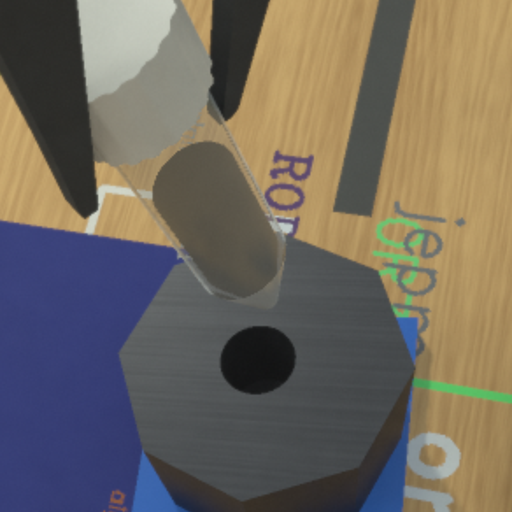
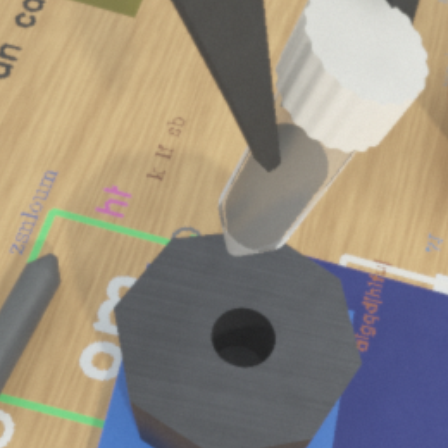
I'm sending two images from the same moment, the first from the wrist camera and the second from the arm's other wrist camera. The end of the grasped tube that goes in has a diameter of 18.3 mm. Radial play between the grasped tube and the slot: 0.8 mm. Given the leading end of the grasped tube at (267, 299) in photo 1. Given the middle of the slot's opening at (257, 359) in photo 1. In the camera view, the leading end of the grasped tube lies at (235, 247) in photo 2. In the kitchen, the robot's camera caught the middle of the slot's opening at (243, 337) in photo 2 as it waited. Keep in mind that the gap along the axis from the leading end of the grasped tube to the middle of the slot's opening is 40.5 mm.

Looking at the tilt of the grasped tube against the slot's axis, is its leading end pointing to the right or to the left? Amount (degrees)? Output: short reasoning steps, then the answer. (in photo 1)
Leading end at (267, 299)
50 mm back along its center line: (168, 142)
If it were straight, that would be at (243, 127)
The difference has a component of 76.3 px to the left
At about 6.42 px/mm, that's 76.3 / 6.42 = 11.9 mm
Its tail end leans asin(11.9 / 50) = 14° that way, so its leading end points to the right
So: Right, 14°
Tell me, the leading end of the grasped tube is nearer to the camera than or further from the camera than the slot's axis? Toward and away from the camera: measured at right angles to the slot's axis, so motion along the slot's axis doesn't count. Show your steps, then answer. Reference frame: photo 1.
Photo 1: leading end at (267, 299), slot at (257, 359)
Photo 2: leading end at (235, 247), slot at (243, 337)
Let g be the gap along the axis, d the offset away from photo 1's camera, and s the offset to the right in photo 1
s ≈ 4.5 mm
In photo 1 it looks 11.8 mm out along the axis: 0.47 g + 0.88 d - 0.02 s = 11.8
In photo 2 it looks 21.8 mm out along the axis: 0.39 g - 0.89 d - 0.22 s = 21.8
Solving: g = 40.2 mm, d = -8.0 mm
So: Nearer
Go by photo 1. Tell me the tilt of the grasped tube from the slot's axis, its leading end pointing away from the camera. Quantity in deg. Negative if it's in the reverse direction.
-2
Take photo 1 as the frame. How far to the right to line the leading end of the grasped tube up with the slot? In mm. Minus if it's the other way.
-4.5
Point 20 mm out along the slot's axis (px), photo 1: (250, 320)
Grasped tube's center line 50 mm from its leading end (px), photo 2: (313, 127)
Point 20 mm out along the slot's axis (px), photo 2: (248, 310)
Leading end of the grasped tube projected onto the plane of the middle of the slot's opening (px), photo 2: (227, 313)
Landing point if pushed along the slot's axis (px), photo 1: (279, 383)
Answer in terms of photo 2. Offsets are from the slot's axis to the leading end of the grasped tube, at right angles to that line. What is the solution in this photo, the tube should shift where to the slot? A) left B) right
B
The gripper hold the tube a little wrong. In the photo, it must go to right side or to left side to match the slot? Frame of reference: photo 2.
Right side
